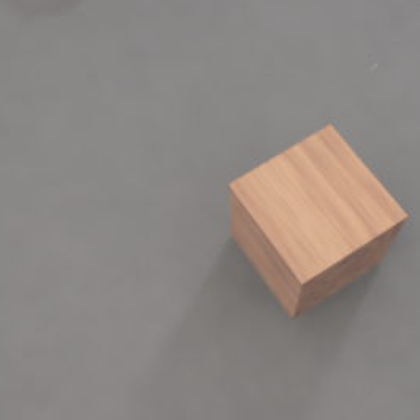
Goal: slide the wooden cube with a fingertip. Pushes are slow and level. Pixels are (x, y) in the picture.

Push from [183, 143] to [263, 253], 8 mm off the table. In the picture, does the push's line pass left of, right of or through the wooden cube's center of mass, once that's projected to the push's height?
Left of it

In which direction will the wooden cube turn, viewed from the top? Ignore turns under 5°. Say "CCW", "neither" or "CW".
CCW
